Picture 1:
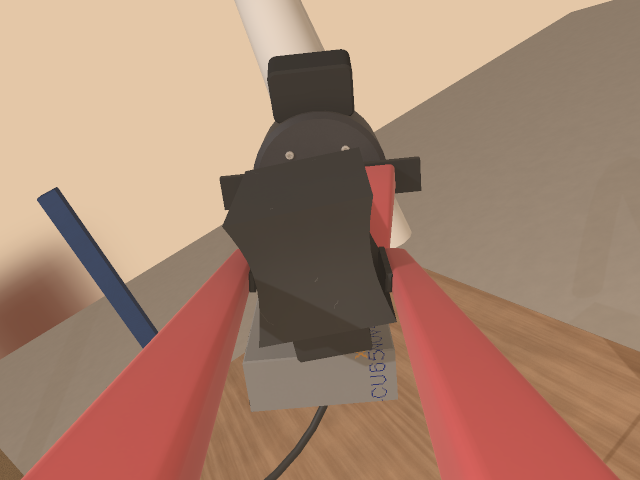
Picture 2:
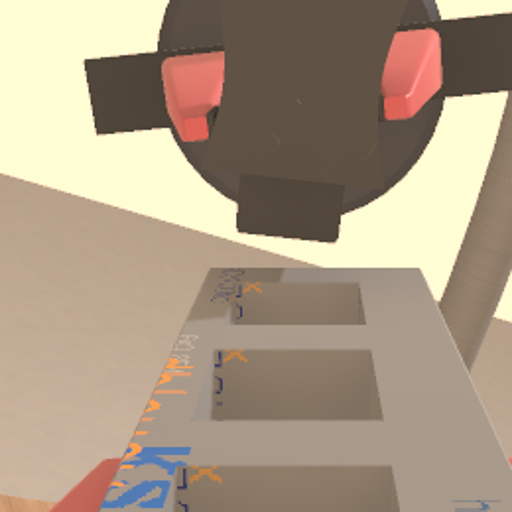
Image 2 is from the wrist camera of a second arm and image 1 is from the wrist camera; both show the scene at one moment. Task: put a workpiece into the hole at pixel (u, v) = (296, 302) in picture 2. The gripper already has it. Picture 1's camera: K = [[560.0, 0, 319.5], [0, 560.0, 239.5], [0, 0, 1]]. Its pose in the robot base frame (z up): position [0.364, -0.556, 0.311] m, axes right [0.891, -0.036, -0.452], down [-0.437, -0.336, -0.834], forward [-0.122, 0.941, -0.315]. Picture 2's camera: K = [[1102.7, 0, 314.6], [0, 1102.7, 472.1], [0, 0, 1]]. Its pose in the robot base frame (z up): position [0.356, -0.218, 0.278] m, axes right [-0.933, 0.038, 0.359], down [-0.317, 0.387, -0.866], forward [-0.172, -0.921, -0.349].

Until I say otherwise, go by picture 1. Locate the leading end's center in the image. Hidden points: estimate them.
(334, 327)
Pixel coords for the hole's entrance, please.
(328, 301)
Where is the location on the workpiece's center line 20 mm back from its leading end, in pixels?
(318, 259)
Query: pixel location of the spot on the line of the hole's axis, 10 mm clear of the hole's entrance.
(325, 272)
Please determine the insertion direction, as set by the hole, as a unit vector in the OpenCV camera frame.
[0.10, 0.93, 0.36]
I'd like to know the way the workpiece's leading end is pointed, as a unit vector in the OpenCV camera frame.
[0.21, 0.90, 0.38]
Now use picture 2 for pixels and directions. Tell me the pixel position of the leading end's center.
(288, 228)
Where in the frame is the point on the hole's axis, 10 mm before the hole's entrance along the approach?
(295, 241)
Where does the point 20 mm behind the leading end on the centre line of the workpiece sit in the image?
(299, 117)
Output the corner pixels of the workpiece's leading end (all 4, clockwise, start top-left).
(246, 215), (332, 225), (335, 243), (237, 232)
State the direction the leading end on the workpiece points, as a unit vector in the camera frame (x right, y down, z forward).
[-0.11, 0.94, 0.33]
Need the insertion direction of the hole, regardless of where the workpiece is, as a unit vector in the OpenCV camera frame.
[0.00, 0.93, 0.37]
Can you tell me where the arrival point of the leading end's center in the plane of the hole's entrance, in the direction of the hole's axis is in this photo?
(288, 268)
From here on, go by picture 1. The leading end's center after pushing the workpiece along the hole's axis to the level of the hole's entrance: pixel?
(337, 351)
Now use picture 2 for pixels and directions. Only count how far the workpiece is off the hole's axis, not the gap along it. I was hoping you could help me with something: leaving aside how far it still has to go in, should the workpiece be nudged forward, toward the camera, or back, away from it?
forward
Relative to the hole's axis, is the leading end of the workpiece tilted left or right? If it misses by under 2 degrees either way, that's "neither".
left
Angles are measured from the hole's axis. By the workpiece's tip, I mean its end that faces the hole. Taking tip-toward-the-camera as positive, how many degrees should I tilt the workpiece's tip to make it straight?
-2 degrees
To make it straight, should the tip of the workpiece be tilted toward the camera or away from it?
The tip should be tilted 2° away from the camera.
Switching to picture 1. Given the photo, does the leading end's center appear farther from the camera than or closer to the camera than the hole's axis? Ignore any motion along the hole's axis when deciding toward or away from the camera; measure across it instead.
closer
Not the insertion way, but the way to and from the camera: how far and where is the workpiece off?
28.9 mm too close to the camera
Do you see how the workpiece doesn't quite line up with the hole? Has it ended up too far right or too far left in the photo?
It's ended up too far right.
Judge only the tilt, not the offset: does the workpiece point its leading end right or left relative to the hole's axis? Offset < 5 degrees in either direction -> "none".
right
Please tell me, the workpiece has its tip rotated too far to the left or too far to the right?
Too far to the right.
